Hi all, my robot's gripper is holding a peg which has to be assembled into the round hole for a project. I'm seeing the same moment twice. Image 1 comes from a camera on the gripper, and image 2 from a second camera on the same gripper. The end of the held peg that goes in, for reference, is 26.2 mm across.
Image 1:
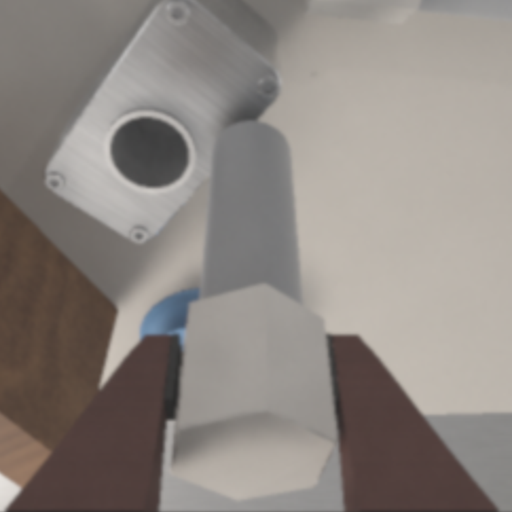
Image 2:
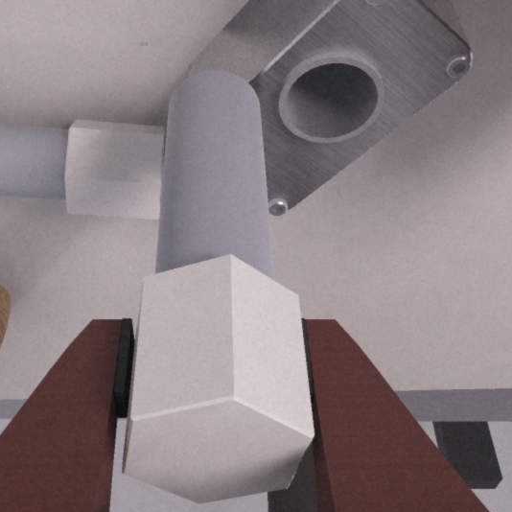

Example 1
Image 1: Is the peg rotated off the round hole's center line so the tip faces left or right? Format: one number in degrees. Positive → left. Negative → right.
1
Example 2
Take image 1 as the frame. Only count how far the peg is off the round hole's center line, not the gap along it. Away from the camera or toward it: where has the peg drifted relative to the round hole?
Toward it
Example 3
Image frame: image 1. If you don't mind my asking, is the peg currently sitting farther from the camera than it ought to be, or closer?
closer
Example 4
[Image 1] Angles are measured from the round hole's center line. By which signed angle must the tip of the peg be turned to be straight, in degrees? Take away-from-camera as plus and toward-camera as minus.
+5°
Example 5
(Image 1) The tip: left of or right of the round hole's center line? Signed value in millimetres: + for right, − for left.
33
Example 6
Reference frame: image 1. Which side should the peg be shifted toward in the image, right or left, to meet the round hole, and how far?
Left, 33 mm
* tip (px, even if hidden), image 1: (251, 153)
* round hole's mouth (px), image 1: (150, 153)
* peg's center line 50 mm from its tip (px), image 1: (251, 253)
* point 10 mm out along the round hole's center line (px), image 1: (146, 168)
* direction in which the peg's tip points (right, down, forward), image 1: [0.00, -0.70, 0.72]
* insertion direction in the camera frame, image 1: [0.00, -0.63, 0.78]
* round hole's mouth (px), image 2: (331, 102)
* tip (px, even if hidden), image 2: (214, 107)
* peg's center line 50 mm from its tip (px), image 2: (214, 221)
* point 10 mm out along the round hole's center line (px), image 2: (335, 124)
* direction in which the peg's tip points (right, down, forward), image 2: [0.00, -0.70, 0.72]
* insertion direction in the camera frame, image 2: [0.00, -0.76, 0.65]
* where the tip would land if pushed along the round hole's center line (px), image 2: (214, 104)
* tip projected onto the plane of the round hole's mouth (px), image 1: (251, 151)
